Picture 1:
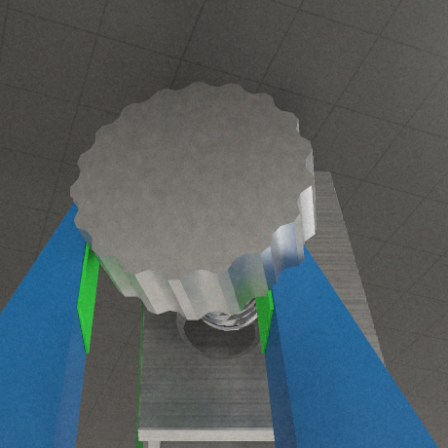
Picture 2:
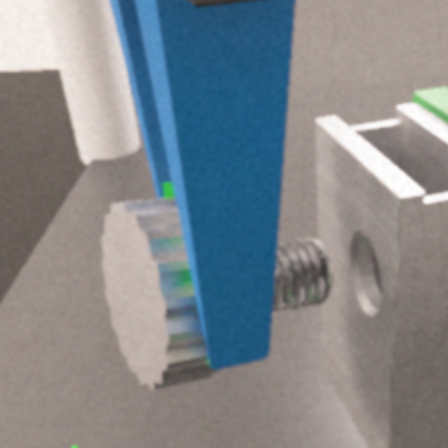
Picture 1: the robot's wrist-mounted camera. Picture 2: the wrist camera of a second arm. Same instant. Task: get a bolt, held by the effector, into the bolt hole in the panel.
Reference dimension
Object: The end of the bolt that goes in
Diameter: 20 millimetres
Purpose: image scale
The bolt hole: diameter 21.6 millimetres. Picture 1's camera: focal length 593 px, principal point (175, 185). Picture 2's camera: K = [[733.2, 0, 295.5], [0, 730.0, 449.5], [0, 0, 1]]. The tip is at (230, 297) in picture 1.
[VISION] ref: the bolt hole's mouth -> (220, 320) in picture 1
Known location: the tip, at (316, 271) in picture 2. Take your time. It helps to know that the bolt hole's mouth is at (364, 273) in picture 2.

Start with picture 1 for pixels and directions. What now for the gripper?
Swing the bolt's tail end 11° right and 11° away from the camera, pivoting on its tip. Shift the bolt 2.0 mm left and 2.7 mm away from the camera. Then push it straight in.
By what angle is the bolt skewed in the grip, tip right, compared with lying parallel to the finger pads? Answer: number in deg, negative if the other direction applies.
13
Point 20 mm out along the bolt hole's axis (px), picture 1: (224, 276)
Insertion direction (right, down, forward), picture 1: [0.00, 0.73, 0.68]
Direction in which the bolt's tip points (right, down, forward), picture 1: [0.22, 0.59, 0.78]
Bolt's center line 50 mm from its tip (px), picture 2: (155, 295)
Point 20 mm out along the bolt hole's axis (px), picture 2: (301, 286)
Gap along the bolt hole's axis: 14.7 mm
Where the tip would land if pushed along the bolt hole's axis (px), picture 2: (363, 262)
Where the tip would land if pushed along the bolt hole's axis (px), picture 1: (226, 328)
